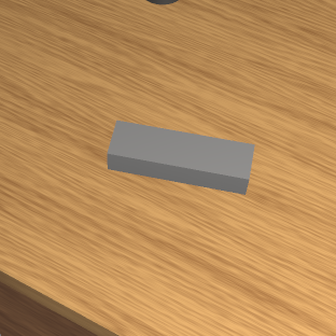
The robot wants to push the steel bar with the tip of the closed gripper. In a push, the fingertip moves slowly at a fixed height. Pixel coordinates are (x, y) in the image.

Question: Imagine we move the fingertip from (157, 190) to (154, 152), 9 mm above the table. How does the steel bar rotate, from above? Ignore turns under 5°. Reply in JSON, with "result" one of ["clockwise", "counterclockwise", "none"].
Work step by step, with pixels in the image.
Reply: In the image, it goes mostly up.
The center of mass is at (180, 157).
The push's line passes left of the center of mass.
Pushing up, left of the center of mass, turns it clockwise.
Answer: {"result": "clockwise"}
